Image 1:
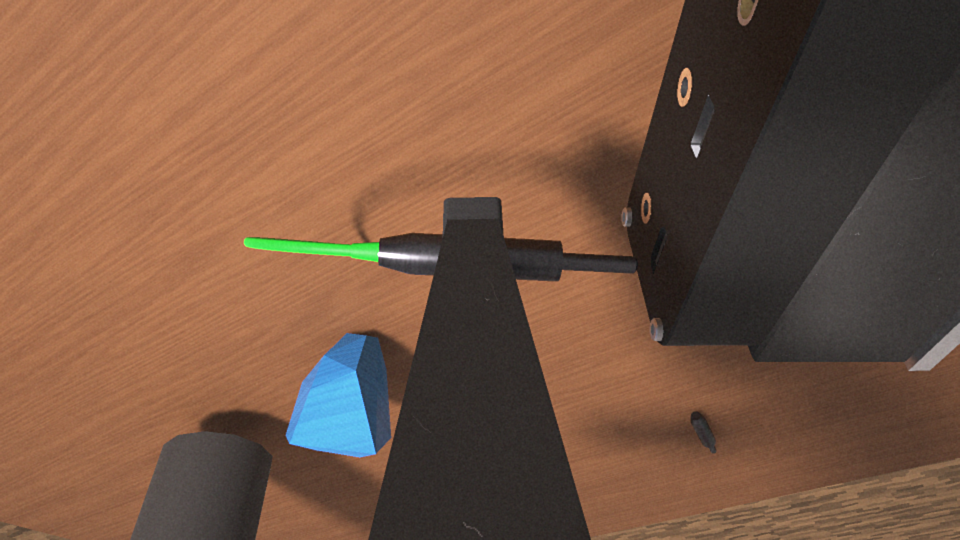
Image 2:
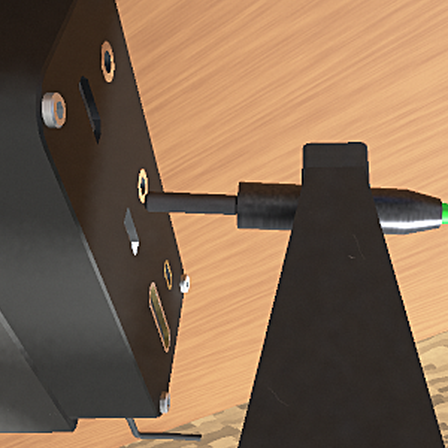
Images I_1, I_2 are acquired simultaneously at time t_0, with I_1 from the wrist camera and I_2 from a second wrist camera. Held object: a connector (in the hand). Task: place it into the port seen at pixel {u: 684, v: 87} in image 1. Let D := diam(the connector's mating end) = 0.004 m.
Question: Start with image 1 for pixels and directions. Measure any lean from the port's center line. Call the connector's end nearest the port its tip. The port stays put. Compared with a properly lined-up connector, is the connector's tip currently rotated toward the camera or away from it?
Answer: The tip is rotated 2.3° away from the camera.
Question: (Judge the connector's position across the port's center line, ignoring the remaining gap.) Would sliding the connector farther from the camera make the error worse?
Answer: No
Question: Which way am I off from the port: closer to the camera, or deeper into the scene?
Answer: Closer to the camera.
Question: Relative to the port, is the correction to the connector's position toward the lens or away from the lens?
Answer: Away from the lens
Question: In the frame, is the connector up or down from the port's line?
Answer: It's down from the line in the frame.
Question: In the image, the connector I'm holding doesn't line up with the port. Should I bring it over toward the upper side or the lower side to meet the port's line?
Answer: upper
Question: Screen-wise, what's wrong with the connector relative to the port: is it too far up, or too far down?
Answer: It's too far down on the screen.
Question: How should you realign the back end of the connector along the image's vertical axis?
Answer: Tilt it down
